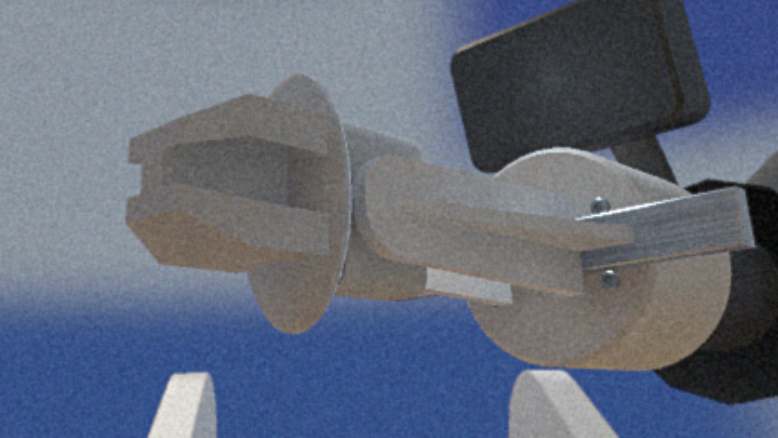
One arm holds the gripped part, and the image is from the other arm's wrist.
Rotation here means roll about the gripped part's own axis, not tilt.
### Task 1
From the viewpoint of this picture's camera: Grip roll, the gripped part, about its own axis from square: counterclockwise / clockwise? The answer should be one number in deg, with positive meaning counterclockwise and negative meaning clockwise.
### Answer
-2
